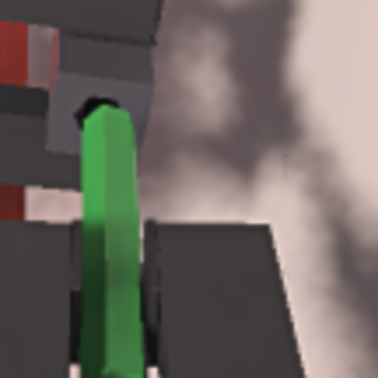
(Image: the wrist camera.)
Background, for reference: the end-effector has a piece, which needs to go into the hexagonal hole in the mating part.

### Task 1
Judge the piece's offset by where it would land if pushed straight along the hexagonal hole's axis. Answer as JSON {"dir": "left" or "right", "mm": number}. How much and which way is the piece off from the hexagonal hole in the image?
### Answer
{"dir": "right", "mm": 1.4}
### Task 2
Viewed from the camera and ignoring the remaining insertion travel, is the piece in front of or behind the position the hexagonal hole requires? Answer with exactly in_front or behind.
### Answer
in_front
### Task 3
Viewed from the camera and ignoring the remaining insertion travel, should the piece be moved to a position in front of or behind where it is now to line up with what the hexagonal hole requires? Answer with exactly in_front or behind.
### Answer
behind
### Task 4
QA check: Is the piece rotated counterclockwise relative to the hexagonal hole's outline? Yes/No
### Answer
No
